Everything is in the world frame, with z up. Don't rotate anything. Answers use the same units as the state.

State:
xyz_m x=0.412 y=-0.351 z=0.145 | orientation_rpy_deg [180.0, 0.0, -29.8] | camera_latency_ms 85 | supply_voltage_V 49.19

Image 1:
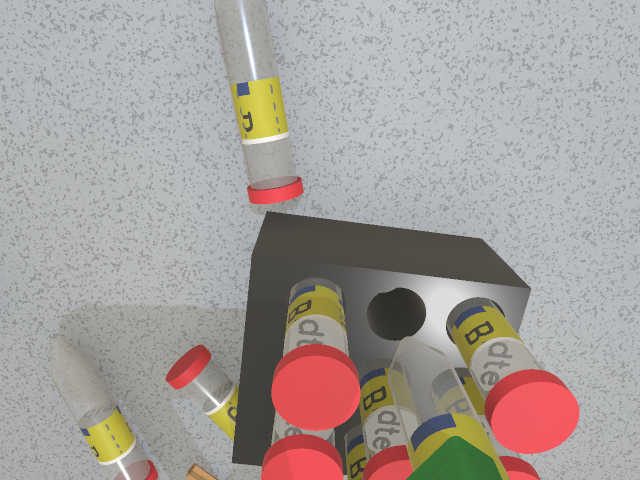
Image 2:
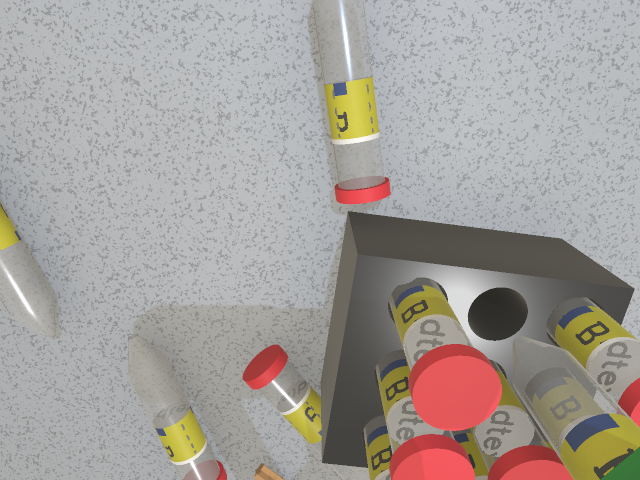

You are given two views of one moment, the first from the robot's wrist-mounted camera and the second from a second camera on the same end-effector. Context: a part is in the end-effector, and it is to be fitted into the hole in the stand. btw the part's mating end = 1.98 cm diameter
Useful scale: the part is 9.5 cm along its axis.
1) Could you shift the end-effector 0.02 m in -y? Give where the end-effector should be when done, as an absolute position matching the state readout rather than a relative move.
x=0.412 y=-0.371 z=0.145

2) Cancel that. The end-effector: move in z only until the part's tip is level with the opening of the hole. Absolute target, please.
x=0.412 y=-0.351 z=0.127
